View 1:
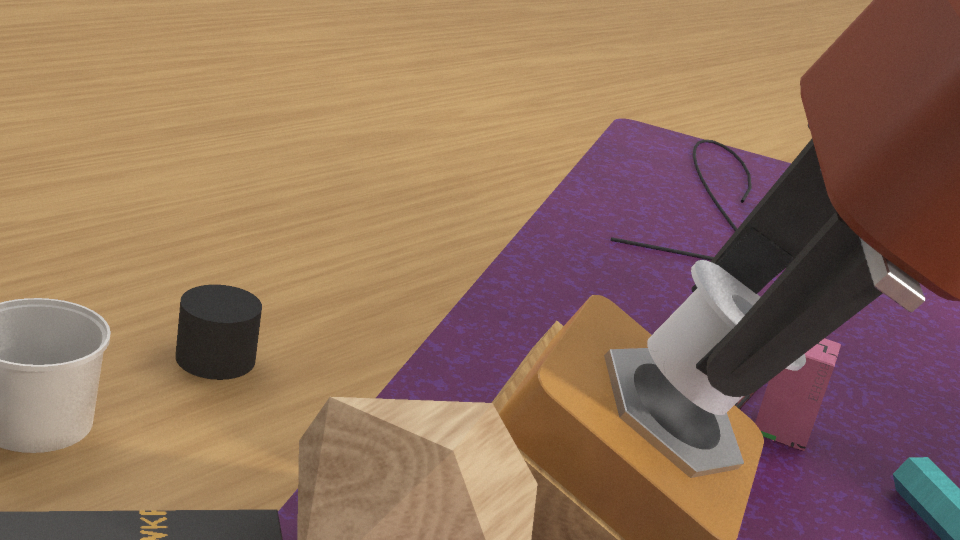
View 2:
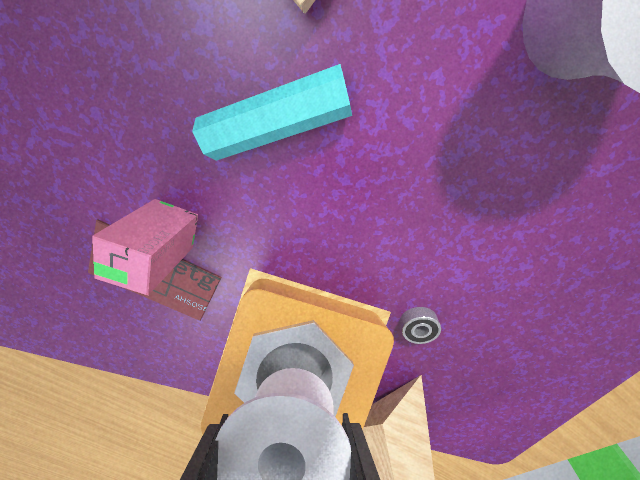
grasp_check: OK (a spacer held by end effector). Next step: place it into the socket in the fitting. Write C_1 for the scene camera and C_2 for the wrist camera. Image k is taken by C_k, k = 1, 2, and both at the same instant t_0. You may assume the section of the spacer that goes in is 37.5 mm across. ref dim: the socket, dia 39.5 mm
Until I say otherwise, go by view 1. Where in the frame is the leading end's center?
(687, 374)
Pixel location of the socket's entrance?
(677, 405)
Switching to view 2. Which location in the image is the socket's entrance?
(294, 379)
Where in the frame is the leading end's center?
(293, 407)
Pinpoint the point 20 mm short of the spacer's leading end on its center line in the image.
(287, 439)
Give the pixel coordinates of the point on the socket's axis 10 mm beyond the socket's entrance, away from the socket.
(294, 392)
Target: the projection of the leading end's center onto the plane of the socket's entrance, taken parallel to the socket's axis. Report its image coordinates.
(294, 389)
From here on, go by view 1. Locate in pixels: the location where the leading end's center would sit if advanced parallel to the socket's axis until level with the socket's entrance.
(665, 397)
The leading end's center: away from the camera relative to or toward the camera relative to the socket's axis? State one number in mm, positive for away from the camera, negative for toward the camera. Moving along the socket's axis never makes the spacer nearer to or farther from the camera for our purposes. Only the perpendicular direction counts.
-2.4
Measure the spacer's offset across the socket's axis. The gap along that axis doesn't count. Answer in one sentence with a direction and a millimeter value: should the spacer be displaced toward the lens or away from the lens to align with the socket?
It should be displaced 2.4 mm away from the lens.
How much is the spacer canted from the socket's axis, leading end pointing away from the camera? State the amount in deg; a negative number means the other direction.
-7
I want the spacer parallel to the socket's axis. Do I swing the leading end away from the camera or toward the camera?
away
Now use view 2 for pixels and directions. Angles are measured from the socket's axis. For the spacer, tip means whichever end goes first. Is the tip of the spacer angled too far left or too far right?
Too far right
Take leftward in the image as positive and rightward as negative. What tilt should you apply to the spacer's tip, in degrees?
6°
